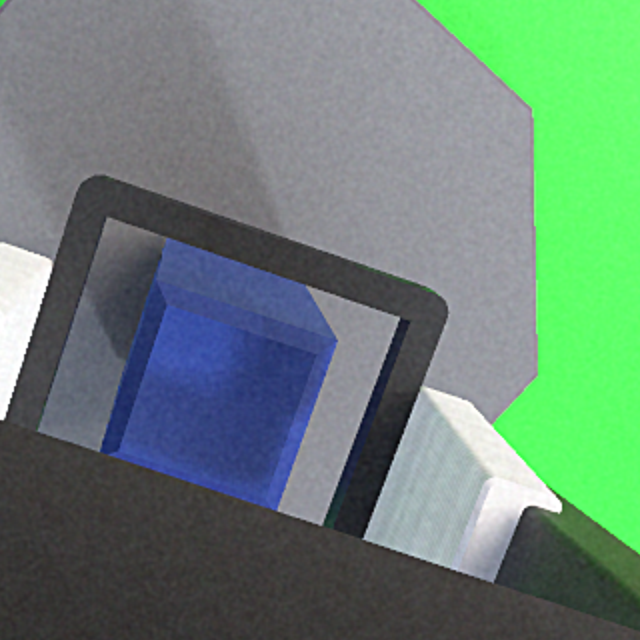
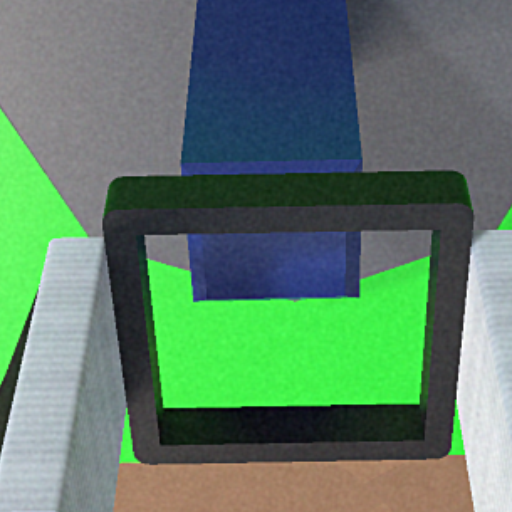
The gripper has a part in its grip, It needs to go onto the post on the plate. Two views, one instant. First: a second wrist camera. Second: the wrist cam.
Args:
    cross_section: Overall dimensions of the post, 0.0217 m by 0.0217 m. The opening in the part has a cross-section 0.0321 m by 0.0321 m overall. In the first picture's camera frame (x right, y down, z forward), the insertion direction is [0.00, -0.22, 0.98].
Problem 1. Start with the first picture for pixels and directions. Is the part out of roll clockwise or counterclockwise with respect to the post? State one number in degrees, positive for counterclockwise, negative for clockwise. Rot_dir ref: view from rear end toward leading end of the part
0

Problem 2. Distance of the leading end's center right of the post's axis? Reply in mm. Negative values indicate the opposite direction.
-1.3

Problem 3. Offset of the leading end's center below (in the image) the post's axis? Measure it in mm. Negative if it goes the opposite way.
-1.8
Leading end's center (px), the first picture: (206, 406)
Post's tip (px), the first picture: (216, 403)
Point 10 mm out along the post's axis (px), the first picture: (218, 421)
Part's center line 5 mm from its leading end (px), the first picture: (206, 416)
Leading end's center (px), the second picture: (289, 308)
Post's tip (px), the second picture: (274, 243)
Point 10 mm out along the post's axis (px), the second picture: (274, 295)
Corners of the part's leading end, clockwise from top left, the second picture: (106, 174), (467, 168), (444, 421), (139, 427)
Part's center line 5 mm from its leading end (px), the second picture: (290, 337)
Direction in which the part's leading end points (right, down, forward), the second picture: [-0.01, -0.63, 0.78]
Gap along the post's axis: 10.9 mm
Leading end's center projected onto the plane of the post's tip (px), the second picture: (288, 251)
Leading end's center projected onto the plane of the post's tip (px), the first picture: (205, 387)
